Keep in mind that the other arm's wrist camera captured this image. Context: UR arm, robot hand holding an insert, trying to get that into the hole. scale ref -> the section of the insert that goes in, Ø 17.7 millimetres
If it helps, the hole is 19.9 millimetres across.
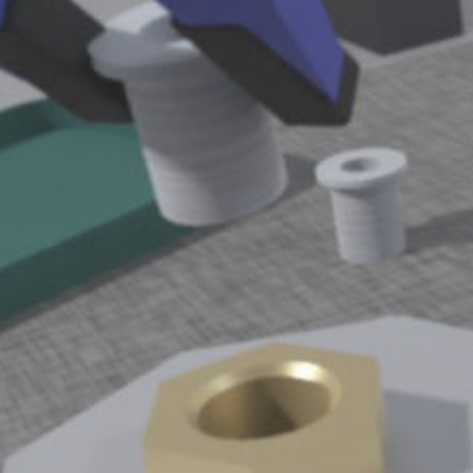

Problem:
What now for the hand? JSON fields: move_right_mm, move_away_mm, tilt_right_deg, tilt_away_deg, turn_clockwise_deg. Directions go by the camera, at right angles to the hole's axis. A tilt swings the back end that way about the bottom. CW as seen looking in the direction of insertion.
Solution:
{"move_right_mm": 0.3, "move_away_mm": 0.1, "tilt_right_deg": 4, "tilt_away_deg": 6, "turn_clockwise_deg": 0}

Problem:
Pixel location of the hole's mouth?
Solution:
[263, 399]

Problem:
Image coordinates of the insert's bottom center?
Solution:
[223, 192]

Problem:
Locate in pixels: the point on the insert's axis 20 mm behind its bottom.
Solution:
[188, 57]

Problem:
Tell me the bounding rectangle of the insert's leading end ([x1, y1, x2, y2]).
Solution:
[159, 160, 287, 225]

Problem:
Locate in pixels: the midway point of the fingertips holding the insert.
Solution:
[217, 94]

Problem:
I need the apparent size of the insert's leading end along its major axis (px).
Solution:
130 px

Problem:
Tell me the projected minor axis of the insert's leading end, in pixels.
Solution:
57 px

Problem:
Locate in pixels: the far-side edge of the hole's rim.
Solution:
[257, 369]

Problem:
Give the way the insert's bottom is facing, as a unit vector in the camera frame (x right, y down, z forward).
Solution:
[0.18, 0.84, 0.51]

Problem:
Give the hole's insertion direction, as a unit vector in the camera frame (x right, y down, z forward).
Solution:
[0.13, 0.90, 0.41]

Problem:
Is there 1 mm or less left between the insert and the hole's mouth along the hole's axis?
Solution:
No

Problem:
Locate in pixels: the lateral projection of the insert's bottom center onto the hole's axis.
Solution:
[226, 191]

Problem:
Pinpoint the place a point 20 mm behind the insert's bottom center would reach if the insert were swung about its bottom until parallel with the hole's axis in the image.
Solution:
[197, 49]

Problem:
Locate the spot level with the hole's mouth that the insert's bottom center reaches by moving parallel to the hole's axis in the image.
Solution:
[261, 400]
